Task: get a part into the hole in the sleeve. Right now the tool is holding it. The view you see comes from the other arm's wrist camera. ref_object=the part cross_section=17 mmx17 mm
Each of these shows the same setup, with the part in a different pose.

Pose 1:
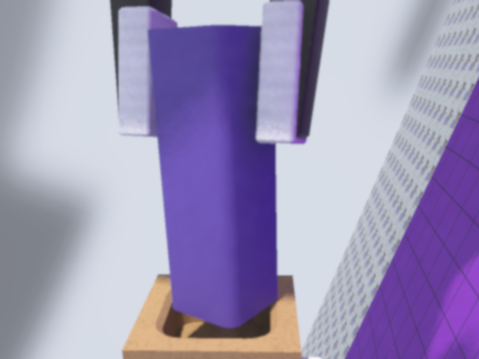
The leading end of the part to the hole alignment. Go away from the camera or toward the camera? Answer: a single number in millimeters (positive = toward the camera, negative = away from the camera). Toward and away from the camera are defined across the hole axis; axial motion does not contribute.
1.6

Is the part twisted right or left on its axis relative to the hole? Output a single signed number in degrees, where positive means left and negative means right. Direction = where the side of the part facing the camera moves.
34

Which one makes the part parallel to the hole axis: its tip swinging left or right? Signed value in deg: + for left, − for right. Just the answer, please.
1
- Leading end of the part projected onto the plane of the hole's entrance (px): (225, 303)
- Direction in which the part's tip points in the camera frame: [0.03, 0.94, 0.34]

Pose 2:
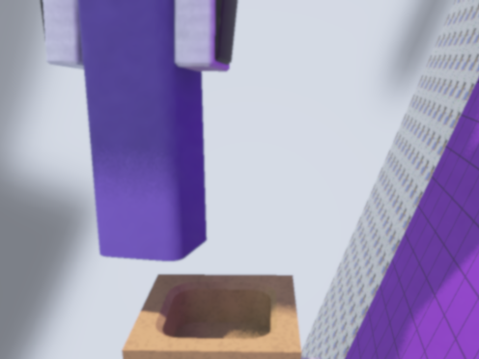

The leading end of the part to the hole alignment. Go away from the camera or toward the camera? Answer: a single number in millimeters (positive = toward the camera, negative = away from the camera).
3.2

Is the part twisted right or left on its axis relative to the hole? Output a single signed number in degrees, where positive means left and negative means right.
13

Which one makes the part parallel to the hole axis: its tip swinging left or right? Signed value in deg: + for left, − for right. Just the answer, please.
-1
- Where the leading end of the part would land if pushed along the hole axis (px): (160, 304)
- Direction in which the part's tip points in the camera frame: [0.01, 0.97, 0.25]

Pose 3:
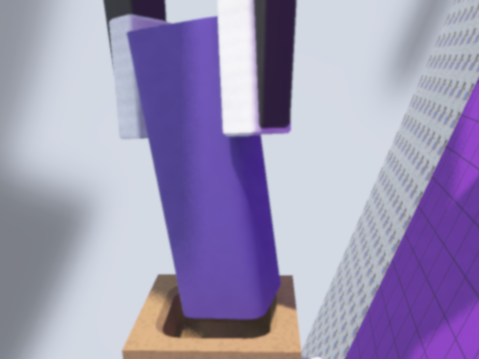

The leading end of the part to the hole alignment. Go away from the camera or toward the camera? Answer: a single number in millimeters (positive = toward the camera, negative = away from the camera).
1.2

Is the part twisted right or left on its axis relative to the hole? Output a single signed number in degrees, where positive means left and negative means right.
15

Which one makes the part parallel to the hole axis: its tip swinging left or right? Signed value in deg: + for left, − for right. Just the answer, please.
7
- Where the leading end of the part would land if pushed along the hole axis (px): (234, 303)
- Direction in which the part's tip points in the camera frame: [0.14, 0.94, 0.32]

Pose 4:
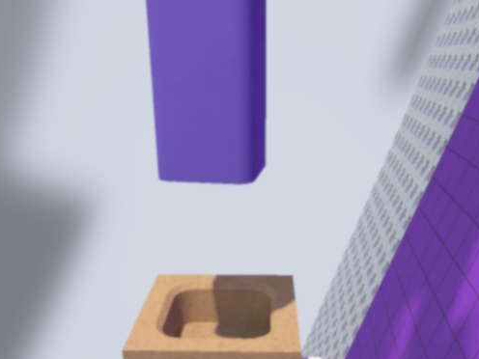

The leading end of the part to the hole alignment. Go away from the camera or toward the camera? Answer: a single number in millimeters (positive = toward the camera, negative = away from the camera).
-1.0

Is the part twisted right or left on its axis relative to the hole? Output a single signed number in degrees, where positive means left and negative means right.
9

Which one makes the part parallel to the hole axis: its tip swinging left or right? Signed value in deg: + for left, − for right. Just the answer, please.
0
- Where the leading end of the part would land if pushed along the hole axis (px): (219, 309)
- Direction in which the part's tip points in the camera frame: [0.01, 0.94, 0.35]

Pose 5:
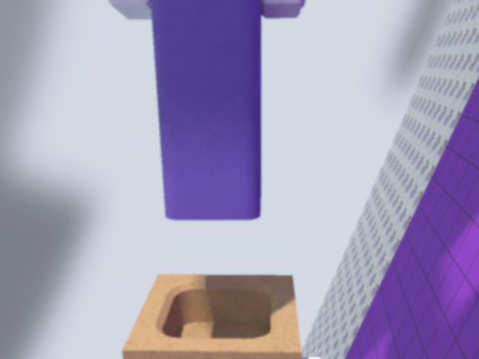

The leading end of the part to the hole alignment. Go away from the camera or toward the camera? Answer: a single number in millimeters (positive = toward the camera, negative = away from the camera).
0.0

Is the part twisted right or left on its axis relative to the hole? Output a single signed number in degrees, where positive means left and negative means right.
0

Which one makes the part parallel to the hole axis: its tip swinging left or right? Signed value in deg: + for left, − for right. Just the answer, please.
0
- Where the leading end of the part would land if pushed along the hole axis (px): (219, 307)
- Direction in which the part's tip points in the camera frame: [0.01, 0.94, 0.35]

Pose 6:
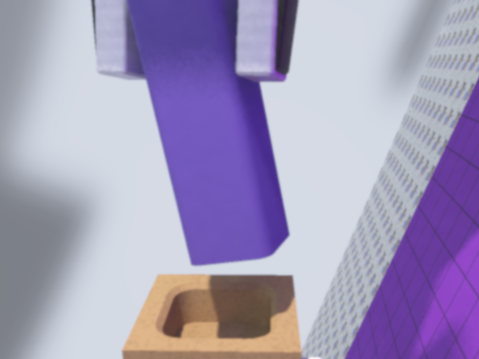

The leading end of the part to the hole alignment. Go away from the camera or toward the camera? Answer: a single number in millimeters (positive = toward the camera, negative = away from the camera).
2.3

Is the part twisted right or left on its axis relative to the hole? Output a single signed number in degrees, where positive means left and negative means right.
16

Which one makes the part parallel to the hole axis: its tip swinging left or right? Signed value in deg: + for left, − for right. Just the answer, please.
11
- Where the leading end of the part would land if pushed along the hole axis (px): (242, 301)
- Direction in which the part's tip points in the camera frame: [0.20, 0.96, 0.21]

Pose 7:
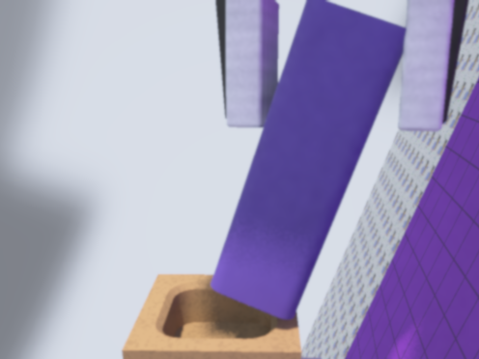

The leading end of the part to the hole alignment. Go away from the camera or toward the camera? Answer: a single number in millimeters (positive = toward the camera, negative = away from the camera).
-0.4

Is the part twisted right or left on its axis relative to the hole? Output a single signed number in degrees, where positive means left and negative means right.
11

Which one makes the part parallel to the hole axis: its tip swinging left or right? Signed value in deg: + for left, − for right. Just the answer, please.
-19
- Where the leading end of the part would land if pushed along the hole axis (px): (258, 307)
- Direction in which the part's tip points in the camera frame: [-0.31, 0.89, 0.34]

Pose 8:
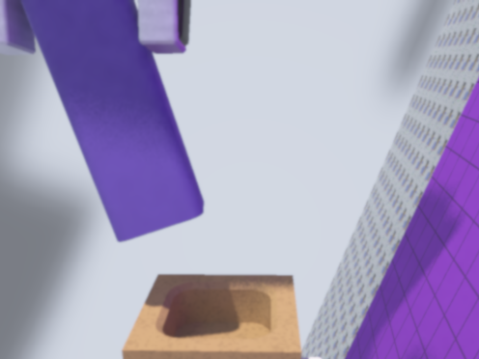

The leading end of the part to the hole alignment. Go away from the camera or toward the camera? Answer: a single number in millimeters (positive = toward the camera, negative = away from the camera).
5.5

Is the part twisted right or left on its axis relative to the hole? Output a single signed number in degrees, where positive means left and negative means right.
-7

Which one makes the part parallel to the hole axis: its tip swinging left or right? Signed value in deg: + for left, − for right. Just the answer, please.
16
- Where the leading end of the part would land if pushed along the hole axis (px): (168, 298)
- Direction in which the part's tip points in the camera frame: [0.30, 0.92, 0.25]
